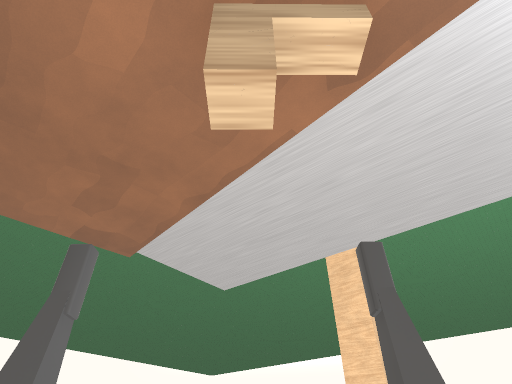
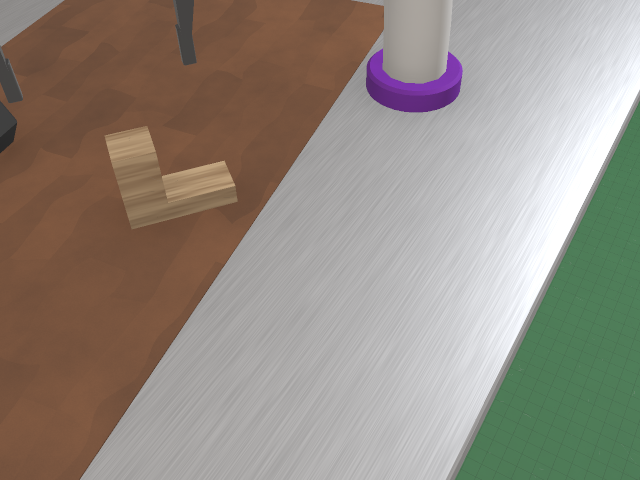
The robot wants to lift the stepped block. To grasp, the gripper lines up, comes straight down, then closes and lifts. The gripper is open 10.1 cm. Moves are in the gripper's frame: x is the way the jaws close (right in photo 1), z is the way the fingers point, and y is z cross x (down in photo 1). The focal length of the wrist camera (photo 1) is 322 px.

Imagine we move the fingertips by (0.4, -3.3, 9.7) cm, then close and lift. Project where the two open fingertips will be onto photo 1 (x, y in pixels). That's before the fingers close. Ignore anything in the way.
(136, 40) and (341, 39)

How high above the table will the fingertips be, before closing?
3.6 cm

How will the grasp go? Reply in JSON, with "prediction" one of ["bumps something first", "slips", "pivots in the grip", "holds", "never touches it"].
{"prediction": "holds"}

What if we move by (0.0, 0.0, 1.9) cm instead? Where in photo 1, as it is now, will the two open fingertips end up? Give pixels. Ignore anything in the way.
(109, 207) and (347, 205)

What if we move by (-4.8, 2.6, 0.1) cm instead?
(12, 274) and (236, 272)
